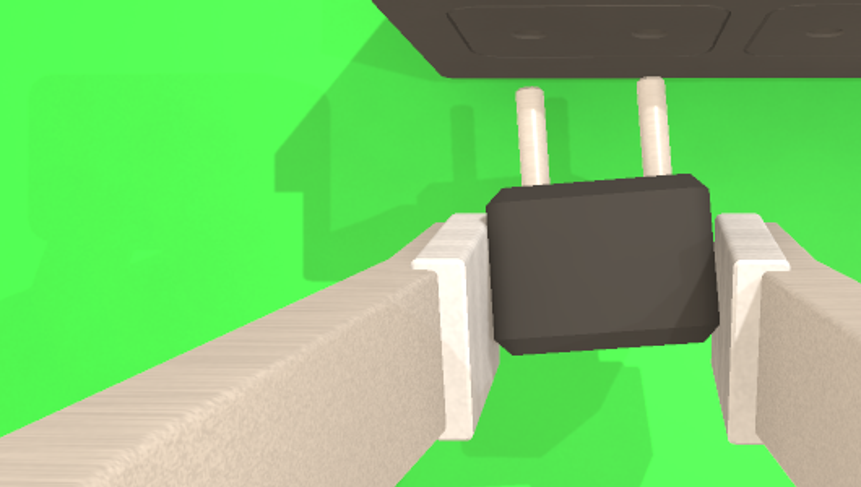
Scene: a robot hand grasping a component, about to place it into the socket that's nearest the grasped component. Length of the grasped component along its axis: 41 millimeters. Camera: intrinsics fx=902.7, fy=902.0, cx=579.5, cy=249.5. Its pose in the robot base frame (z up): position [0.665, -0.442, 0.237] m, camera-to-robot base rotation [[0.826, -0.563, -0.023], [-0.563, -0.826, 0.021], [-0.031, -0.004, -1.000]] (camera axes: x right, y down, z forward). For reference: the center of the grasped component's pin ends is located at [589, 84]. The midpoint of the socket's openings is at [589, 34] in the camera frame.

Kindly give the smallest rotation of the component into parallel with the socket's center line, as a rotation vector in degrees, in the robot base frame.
[3, -2, -4]
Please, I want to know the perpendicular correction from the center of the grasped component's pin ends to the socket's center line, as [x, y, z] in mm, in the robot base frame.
[0.0, 0.0, -0.1]
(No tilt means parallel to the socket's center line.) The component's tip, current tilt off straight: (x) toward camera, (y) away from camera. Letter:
y
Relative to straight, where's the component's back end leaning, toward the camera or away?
It's leaning toward the camera.
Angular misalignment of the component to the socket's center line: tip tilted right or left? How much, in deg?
Left, 4°
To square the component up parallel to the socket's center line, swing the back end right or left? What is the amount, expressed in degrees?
Left, 4°
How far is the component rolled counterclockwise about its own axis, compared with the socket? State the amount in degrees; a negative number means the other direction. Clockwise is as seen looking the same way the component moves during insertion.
1
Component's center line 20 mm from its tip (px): [598, 210]
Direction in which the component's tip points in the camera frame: [-0.07, -0.99, 0.07]
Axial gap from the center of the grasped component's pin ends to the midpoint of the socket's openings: 8 mm
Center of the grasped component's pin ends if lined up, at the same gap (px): [589, 84]
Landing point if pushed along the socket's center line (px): [589, 34]
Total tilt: 6°
